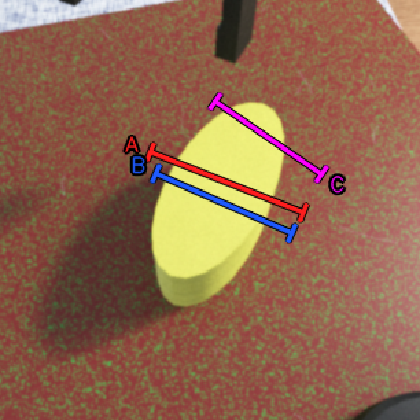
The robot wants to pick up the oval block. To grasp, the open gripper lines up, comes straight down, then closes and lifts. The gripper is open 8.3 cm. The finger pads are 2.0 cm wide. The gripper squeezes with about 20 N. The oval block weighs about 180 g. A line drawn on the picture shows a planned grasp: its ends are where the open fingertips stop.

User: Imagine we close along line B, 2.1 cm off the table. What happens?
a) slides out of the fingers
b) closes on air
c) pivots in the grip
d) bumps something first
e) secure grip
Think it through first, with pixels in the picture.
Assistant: Open fingertips: (155, 173) and (291, 233)
Way in: clear.
The fingers overlap it by 2.0 cm from their tips.
Width at the pads: 5.1 cm
Once gripped, the pads press on it head-on.
Weight: about 180 g
Center of mass: (219, 201), 0.1 cm horizontally from the middle of where it's gripped
The pads can hold that.
Answer: e
